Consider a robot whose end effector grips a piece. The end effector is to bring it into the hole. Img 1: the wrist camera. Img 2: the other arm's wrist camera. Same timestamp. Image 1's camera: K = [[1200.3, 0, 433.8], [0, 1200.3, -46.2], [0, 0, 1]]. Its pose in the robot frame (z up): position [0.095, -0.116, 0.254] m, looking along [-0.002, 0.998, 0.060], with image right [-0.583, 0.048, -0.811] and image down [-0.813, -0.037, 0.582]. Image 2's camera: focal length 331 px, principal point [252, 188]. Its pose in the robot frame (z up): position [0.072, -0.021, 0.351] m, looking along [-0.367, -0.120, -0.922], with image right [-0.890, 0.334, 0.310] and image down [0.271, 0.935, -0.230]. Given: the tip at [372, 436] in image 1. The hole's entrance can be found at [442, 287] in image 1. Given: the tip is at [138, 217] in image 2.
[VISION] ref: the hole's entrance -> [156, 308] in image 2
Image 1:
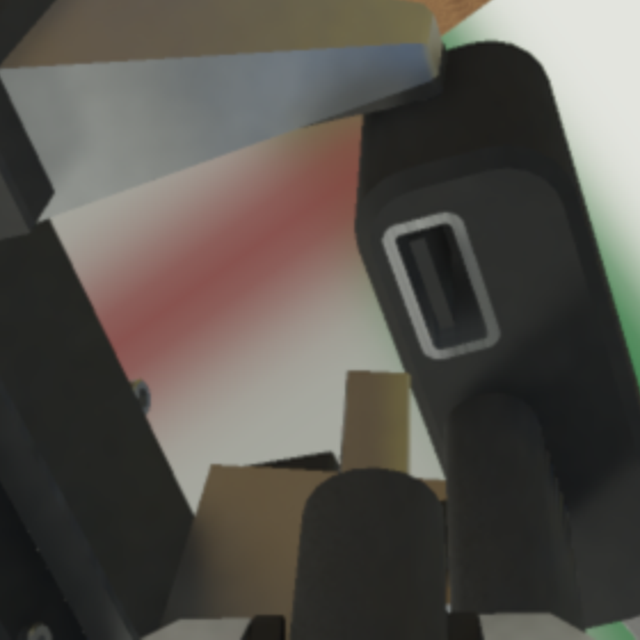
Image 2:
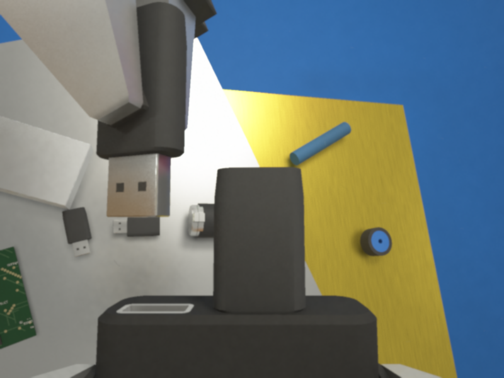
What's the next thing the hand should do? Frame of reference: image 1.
Twist the piece 21° anticlockwise, as seen from its tail end. Move the piece 5.5 mm to the right and 1.2 mm further from the camera. Then slide it straight in.
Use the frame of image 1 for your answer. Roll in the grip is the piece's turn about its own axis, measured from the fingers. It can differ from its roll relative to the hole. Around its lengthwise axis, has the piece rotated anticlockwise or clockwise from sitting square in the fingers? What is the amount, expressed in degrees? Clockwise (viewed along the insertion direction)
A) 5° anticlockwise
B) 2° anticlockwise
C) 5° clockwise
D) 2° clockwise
C
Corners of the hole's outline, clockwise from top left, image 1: [392, 236], [450, 220], [490, 337], [434, 351]
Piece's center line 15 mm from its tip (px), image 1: [365, 620]
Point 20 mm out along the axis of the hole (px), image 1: [449, 462]
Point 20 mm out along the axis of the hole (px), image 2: [159, 210]
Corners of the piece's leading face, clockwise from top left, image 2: [105, 217], [156, 216], [170, 217], [122, 217]
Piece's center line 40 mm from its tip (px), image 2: [144, 23]
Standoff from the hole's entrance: 18.6 mm
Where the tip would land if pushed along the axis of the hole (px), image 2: [134, 315]
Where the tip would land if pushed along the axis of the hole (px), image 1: [378, 276]
